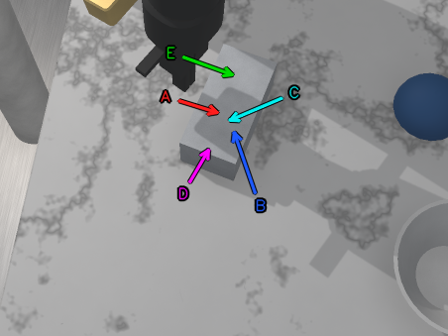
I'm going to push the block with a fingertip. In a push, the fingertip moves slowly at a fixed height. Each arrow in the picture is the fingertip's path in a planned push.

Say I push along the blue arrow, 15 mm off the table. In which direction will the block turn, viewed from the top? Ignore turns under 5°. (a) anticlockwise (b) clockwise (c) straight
b
